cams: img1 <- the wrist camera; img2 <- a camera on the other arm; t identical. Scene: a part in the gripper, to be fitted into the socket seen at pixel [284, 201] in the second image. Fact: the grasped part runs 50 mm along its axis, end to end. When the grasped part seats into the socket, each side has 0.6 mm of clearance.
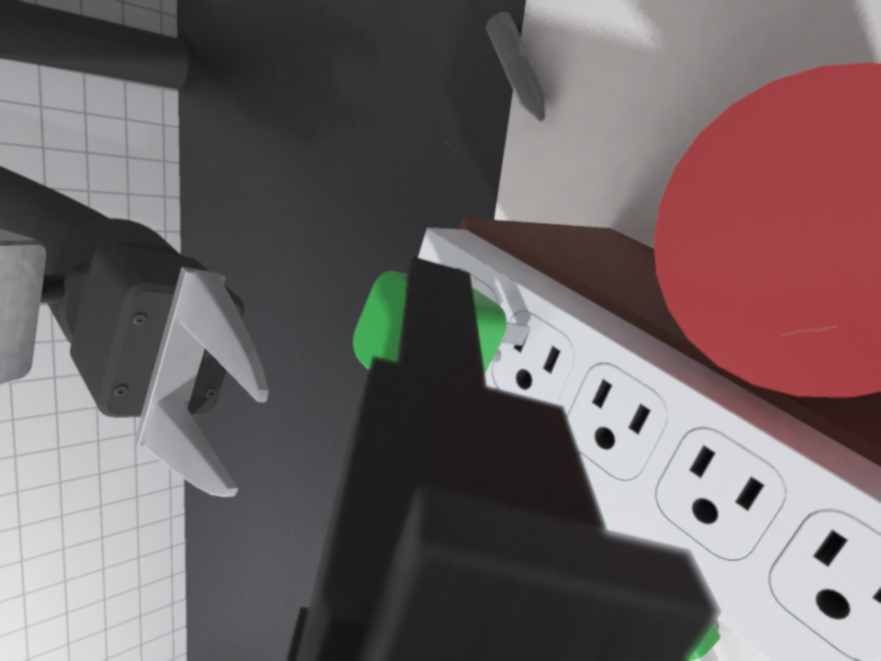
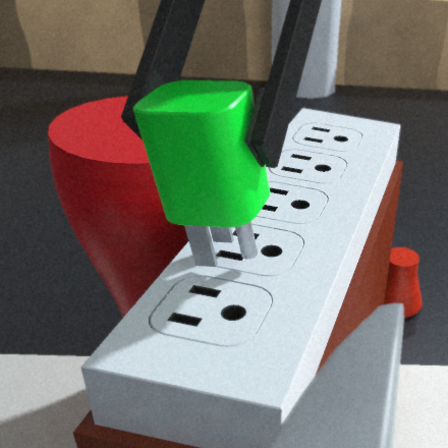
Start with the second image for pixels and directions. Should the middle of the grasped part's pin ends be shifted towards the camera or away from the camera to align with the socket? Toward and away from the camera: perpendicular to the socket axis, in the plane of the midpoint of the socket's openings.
Away
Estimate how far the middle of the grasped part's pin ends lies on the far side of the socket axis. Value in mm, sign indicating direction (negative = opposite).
-38.2
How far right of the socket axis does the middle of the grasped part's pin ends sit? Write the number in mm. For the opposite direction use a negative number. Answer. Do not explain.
-17.3
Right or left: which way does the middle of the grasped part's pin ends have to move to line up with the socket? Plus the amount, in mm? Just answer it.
17.3 mm right
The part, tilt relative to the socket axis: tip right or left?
Right
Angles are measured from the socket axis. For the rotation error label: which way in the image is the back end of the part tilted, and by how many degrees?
Left, 9°
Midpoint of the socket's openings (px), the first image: (612, 421)
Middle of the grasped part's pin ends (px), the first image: (504, 339)
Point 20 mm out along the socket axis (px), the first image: (573, 435)
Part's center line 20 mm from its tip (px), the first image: (462, 335)
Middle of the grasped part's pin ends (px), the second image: (231, 254)
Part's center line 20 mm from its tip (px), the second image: (217, 196)
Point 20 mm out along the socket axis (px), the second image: (285, 150)
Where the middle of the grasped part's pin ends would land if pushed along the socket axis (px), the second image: (232, 263)
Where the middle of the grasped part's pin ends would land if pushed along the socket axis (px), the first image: (510, 338)
